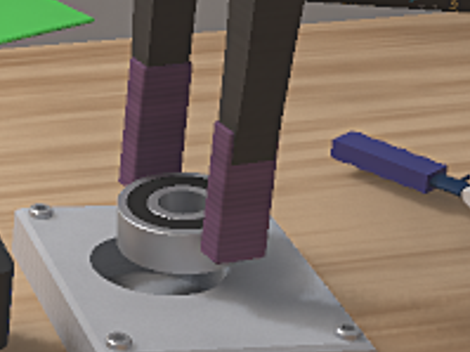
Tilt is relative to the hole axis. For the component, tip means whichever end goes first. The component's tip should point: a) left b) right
a
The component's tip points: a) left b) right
b
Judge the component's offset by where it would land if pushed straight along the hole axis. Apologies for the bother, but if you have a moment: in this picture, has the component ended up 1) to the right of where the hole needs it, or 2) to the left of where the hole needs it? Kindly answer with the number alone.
1
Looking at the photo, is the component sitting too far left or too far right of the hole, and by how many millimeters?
Too far right, 6 mm
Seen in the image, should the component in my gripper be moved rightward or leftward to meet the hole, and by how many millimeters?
Leftward, 6 mm
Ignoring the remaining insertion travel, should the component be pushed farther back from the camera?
No.
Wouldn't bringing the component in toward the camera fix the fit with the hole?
Yes
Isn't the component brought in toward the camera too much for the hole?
No
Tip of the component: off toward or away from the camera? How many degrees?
Away, 4°
